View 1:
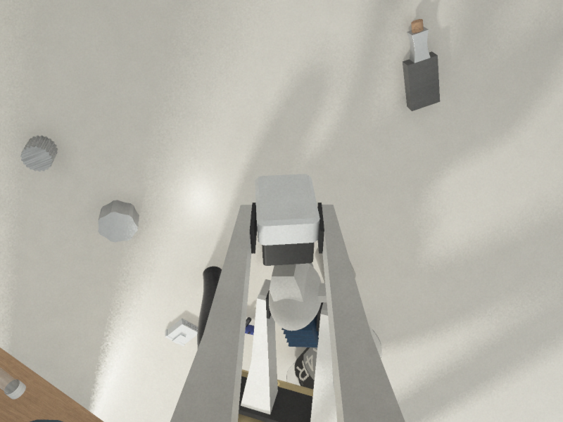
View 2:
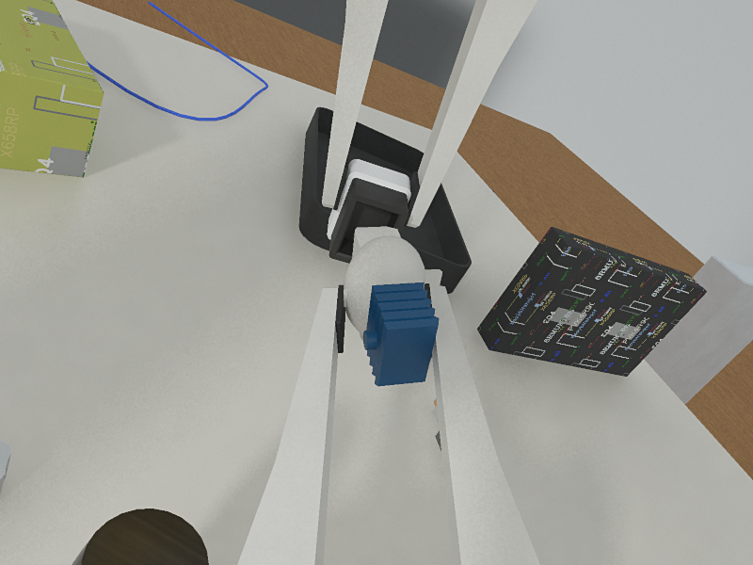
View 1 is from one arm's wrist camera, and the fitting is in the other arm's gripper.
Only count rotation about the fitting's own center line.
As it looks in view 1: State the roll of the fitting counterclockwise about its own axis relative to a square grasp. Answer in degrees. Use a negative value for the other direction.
7.1
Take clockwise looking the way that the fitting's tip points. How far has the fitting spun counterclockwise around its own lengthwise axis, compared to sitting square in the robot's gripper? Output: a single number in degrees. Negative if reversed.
-7.1
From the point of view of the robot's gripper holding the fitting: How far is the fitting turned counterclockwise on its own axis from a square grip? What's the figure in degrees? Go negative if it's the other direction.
-7.1
